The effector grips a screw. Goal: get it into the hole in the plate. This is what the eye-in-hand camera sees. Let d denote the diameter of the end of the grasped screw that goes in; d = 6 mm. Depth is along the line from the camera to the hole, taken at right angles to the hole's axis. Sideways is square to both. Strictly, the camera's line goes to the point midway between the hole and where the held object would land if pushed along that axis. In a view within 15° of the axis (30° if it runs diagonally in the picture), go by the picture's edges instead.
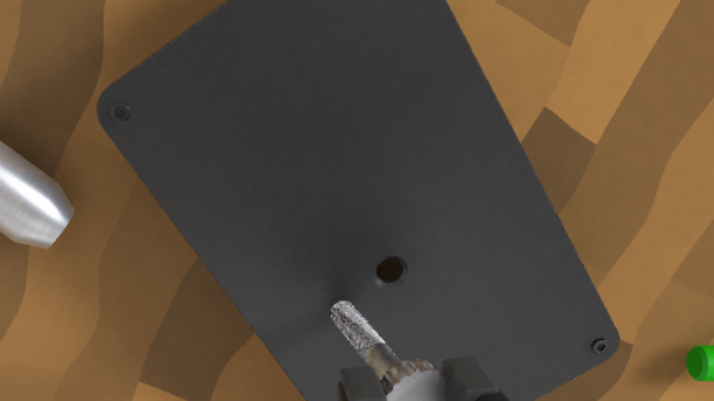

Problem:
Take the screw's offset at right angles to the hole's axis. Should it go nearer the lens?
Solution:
Yes

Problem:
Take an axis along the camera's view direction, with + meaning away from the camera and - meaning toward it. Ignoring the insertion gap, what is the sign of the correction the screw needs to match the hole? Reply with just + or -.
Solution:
-

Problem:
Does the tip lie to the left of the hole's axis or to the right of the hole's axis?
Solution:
Left

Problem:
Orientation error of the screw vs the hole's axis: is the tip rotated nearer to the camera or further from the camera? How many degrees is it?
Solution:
Nearer, 10.0°

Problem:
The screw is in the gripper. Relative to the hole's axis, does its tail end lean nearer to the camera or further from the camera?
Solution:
Further

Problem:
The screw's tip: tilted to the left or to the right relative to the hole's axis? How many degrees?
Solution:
Left, 11.1°

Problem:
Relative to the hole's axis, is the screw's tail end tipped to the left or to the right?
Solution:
Right
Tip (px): [341, 311]
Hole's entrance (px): [390, 272]
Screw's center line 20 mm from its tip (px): [377, 353]
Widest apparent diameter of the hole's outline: 27 px
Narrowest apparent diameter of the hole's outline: 24 px
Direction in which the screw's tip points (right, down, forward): [-0.29, -0.48, 0.83]

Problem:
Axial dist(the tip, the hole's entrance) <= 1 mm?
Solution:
Yes
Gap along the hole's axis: 0.8 mm
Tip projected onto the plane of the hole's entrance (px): [340, 309]
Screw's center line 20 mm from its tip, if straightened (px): [355, 349]
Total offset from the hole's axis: 14.5 mm
